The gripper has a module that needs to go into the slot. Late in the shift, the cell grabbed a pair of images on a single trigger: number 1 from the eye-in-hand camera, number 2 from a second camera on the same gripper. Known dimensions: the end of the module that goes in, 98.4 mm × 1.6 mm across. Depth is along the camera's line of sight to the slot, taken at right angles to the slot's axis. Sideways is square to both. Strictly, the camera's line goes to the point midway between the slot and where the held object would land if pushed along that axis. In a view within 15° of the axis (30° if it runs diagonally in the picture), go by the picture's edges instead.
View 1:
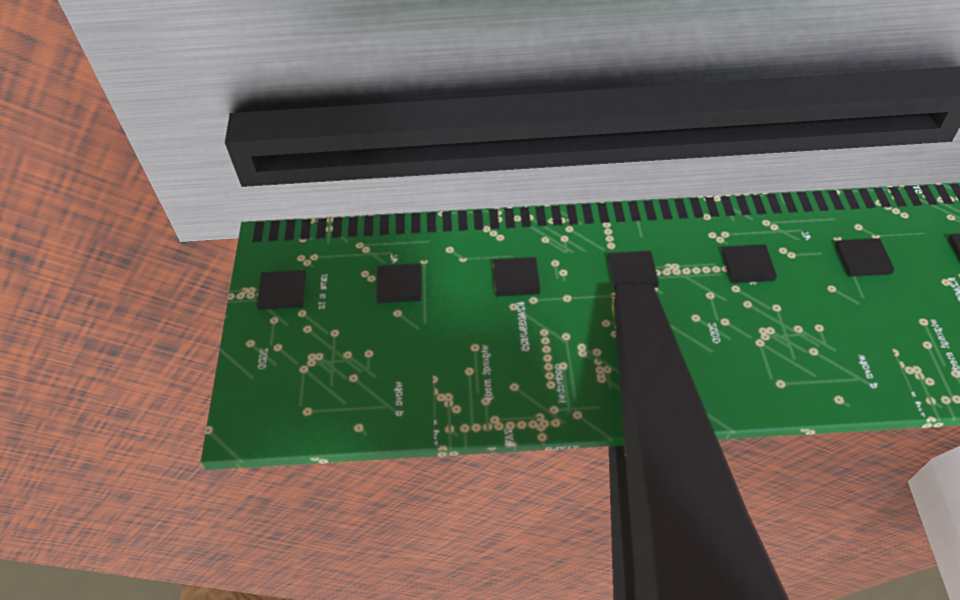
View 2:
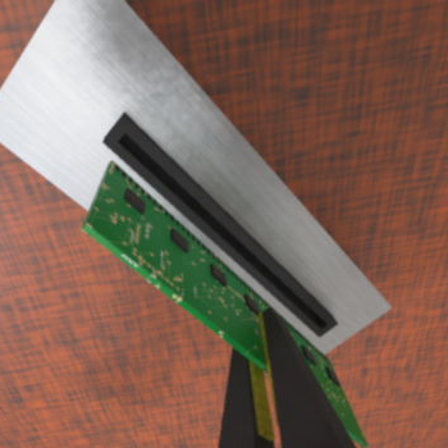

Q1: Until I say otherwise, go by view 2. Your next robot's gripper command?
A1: Tilt the module's tail end 3.6 degrees to the right, pivoting on its leading end. Move the module 4.0 mm to the right and 0.9 mm toward the viewer. Then slide it straight in.
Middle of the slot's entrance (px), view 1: (598, 142)
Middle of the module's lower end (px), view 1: (621, 204)
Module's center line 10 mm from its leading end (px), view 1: (634, 261)
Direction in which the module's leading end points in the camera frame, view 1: [-0.05, -0.77, 0.63]
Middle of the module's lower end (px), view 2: (240, 280)
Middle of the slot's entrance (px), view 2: (241, 249)
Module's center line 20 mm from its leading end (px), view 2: (251, 323)
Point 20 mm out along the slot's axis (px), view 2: (255, 281)
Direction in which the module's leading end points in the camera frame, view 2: [-0.04, -0.62, 0.78]
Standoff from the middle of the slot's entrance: 15.6 mm
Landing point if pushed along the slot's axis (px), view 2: (231, 256)
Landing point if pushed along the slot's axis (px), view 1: (605, 121)
